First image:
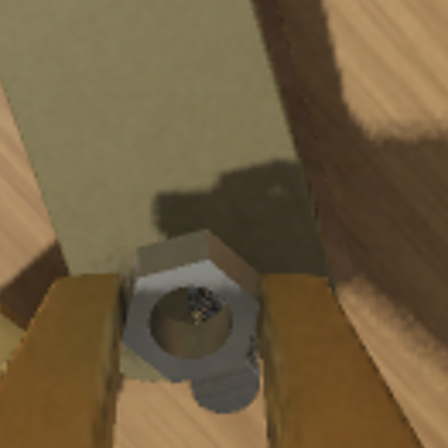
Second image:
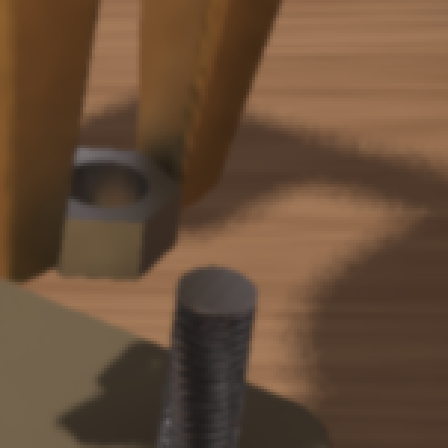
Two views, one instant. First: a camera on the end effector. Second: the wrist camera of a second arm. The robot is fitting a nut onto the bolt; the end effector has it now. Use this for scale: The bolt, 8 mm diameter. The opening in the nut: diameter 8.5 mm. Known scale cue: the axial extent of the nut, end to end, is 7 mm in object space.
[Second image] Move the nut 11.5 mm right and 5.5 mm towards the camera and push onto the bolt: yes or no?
Yes. It's already straight, so go ahead.

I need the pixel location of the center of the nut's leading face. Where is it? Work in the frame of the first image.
(190, 288)

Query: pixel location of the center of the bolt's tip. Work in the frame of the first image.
(224, 385)

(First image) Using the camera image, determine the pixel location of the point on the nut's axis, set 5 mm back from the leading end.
(190, 313)

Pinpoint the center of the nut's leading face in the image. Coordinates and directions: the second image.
(101, 242)

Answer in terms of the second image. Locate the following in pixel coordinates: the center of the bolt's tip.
(217, 288)

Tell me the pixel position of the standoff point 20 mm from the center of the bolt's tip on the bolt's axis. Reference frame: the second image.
(241, 100)

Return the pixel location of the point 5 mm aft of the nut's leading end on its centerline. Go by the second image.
(104, 199)

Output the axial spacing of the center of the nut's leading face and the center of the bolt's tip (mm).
0.2

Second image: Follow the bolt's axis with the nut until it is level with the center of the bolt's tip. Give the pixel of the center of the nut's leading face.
(100, 244)

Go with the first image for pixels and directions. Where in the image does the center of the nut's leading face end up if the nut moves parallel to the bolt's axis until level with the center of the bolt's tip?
(190, 287)
